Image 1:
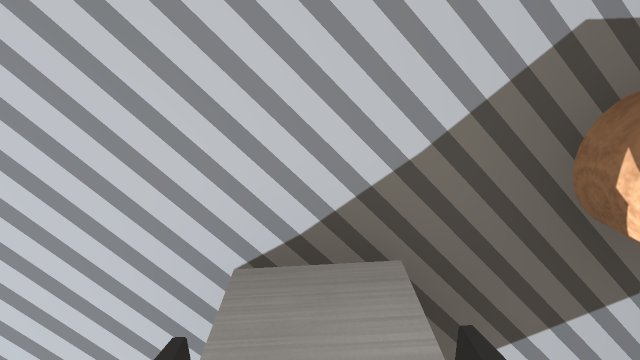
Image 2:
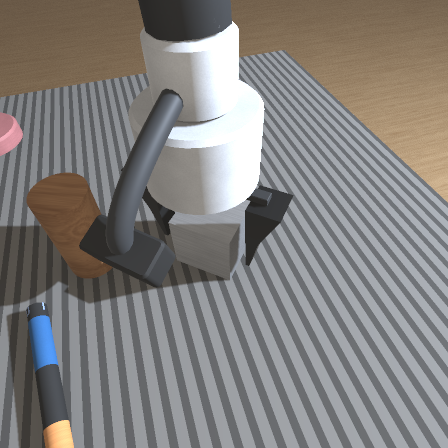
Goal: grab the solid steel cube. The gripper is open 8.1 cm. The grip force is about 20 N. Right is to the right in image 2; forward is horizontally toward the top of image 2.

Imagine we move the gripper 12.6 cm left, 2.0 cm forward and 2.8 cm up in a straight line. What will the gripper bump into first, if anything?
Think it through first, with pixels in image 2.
Path of the gripper's tip: (209, 244) to (72, 210)
Height above the table: 1.9 cm to 4.7 cm
After 1.3 cm, a finger hits the solid steel cube at (230, 240).
Answer: The solid steel cube
